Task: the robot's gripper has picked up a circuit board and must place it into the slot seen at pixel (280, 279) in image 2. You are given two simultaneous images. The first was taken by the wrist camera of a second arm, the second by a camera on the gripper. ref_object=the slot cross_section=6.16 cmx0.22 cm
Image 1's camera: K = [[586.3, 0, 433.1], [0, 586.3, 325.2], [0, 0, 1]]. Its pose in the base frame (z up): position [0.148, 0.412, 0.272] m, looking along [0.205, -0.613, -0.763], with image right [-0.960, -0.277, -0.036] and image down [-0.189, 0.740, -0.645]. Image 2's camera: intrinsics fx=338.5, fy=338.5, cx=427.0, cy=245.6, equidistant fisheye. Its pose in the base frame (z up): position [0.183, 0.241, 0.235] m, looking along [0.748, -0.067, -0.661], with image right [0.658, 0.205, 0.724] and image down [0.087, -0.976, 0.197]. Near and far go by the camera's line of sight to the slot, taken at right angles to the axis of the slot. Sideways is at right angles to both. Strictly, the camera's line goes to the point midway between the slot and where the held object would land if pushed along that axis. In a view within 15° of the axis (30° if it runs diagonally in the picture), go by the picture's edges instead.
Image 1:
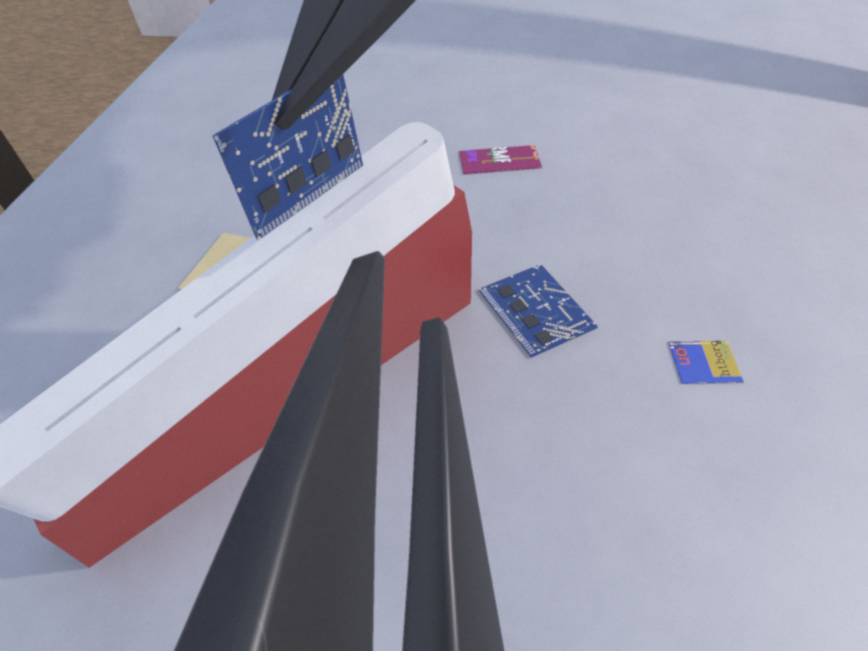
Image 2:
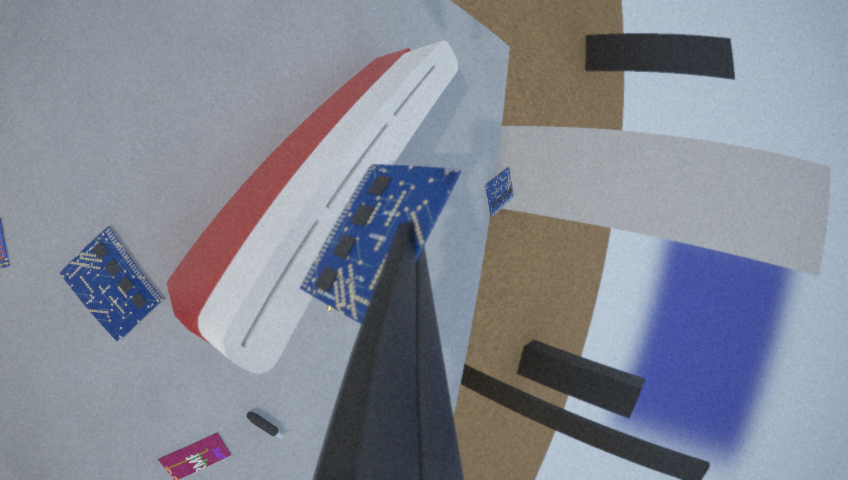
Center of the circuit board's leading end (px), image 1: [312, 200]
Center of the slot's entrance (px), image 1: [376, 178]
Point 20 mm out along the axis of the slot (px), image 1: [364, 143]
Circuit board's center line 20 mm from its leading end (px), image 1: [300, 160]
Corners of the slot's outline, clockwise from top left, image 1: [323, 216], [424, 139], [427, 141], [325, 219]
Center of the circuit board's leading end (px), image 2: [336, 223]
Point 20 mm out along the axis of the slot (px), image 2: [308, 286]
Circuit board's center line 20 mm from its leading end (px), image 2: [367, 231]
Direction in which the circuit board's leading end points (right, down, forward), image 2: [-0.77, -0.20, 0.61]
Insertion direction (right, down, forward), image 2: [-0.81, -0.04, 0.58]
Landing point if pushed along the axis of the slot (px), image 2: [323, 223]
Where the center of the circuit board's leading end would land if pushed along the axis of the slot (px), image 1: [320, 215]
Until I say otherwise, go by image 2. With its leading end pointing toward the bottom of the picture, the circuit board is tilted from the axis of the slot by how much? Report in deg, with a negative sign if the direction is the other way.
-9
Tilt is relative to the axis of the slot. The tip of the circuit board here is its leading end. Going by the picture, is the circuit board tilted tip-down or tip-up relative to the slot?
tip-up
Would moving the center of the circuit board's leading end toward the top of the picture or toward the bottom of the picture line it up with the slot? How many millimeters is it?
Down, 24.6 mm
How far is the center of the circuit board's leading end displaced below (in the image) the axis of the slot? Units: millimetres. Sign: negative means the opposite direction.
-24.6
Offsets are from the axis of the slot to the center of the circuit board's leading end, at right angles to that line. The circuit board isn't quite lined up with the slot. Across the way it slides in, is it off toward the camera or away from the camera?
away
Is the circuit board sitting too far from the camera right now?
Yes
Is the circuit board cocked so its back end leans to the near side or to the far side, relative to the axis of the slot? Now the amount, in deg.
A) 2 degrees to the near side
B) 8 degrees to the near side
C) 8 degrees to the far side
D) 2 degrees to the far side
A
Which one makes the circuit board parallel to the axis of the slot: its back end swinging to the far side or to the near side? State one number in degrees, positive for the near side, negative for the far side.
-2
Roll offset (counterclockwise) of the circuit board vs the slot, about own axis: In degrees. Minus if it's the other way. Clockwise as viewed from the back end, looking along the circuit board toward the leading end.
9
